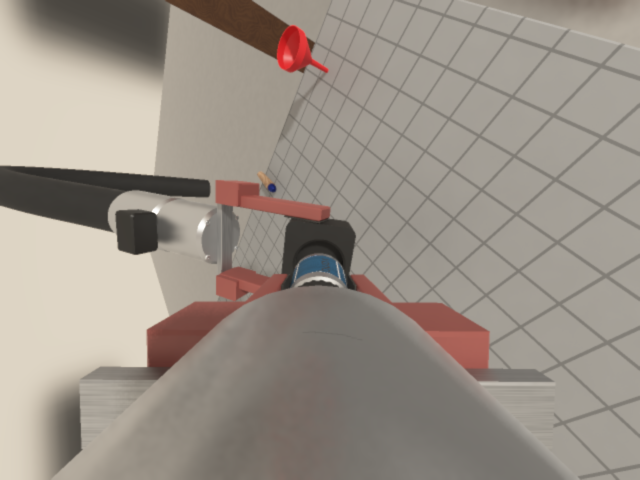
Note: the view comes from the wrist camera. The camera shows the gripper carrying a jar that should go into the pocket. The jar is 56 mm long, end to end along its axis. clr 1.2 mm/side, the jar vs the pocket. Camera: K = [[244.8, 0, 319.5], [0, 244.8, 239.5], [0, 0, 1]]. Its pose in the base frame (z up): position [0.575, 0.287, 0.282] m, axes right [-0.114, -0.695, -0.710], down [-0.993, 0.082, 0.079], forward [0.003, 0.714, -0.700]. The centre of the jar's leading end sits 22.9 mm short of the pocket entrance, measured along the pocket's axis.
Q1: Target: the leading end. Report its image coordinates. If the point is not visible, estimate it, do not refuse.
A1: (318, 276)

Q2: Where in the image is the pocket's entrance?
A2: (319, 264)

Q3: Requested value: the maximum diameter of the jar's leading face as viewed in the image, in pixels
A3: 45 px

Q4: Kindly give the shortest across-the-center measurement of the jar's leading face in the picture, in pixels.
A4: 42 px

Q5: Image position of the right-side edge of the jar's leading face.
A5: (341, 276)

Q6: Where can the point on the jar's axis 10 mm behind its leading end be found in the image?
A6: (318, 282)

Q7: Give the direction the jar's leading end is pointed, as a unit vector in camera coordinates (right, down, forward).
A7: [0.00, -0.26, 0.96]

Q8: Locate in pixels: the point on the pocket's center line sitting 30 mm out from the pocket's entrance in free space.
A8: (319, 280)

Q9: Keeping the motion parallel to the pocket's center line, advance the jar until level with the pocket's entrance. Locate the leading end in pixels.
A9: (319, 265)

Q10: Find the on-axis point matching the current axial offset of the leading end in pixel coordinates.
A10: (319, 276)

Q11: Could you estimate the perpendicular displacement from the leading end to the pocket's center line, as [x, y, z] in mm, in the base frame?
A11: [0.3, -0.2, 0.0]

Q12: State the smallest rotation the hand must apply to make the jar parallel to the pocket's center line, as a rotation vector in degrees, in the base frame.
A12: [0, 0, 0]

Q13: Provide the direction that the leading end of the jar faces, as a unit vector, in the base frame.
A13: [0.26, 0.67, -0.70]

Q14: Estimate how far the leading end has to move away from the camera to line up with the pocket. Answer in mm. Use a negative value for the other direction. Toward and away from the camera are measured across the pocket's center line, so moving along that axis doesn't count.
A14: -0.4
